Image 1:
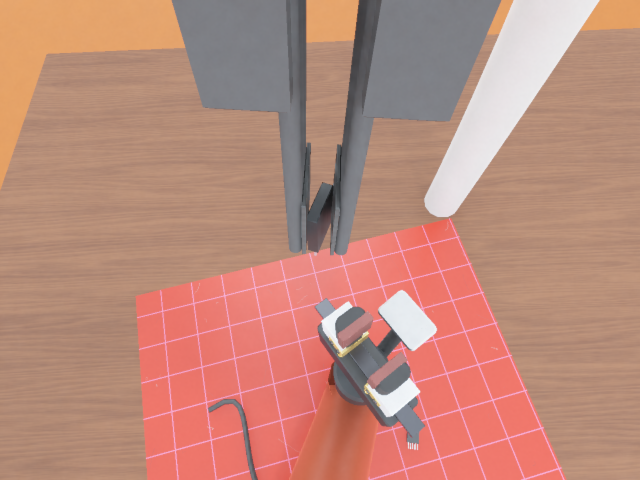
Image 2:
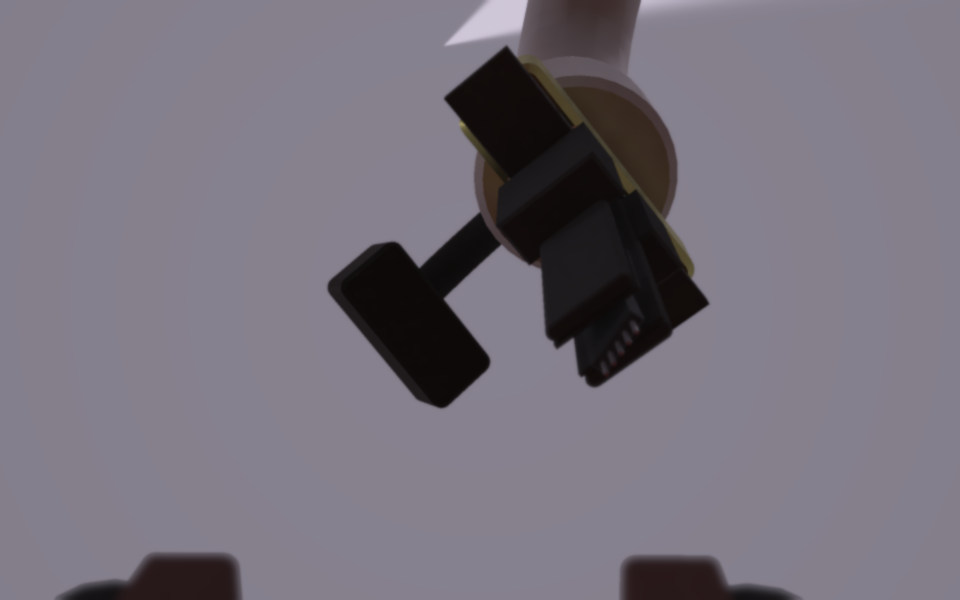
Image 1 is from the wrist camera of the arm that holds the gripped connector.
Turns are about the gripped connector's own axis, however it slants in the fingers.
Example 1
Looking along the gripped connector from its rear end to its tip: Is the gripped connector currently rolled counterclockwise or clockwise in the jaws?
Clockwise

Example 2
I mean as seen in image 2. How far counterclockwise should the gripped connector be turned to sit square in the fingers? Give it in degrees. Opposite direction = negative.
-18

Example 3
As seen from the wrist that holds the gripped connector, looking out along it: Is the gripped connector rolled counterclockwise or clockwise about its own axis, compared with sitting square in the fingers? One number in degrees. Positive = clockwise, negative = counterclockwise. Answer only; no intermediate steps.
18
